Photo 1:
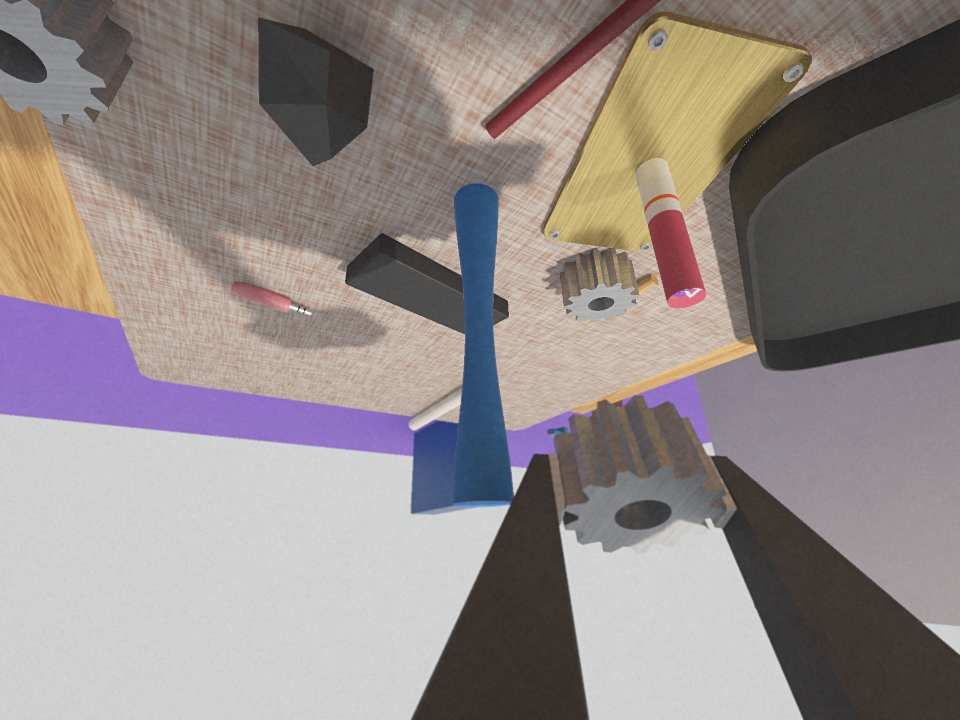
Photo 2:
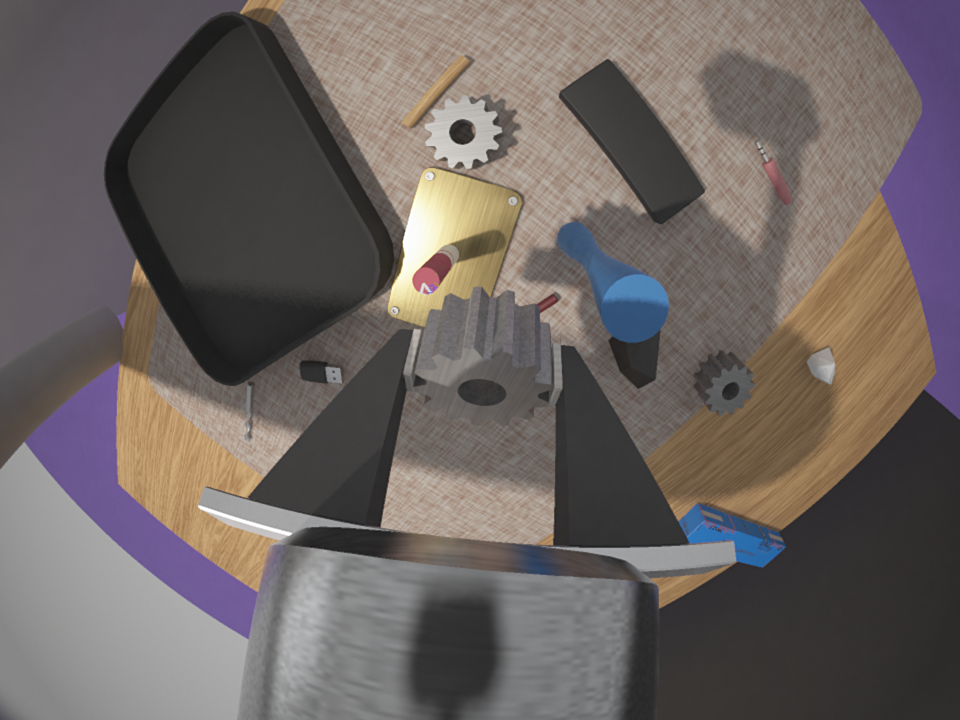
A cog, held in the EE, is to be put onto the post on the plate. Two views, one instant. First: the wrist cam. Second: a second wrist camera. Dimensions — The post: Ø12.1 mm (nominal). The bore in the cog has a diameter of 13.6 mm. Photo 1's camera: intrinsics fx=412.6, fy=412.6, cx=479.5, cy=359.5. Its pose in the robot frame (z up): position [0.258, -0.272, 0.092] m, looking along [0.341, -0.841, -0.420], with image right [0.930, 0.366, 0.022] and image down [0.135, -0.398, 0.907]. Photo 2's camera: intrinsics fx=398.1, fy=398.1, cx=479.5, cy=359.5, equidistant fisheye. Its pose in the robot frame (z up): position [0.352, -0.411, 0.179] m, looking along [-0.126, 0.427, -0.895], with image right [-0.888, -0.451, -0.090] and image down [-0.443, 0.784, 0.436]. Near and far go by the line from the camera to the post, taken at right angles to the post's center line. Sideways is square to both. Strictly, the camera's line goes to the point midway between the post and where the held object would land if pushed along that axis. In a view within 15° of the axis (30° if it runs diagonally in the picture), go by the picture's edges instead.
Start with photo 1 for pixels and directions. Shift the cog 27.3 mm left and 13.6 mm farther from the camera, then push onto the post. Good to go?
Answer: Not yet. That move goes the wrong way. Swing the cog's tail end 9° left and 25° farther from the camera, pivoting on its leading end. Shift the cog 27.3 mm right and 13.6 mm farther from the camera. Then slide it straight on.

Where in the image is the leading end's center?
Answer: [620, 444]

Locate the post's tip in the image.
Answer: [686, 298]

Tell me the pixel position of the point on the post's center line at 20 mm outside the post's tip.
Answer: [701, 352]

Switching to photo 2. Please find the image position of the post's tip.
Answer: [425, 281]

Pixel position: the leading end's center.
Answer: [487, 333]

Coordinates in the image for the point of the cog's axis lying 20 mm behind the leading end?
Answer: [482, 387]

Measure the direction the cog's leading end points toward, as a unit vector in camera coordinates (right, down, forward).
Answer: [0.09, -0.79, 0.61]

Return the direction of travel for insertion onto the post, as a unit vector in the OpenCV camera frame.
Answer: [0.09, -0.44, 0.90]

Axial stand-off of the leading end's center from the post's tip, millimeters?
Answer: 48.8 mm

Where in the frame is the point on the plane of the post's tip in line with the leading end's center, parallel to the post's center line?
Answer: [496, 290]

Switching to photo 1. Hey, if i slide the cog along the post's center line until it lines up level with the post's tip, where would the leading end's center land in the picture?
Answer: [596, 299]

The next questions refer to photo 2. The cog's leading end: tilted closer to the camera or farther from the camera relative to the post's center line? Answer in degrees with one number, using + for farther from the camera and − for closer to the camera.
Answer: -24
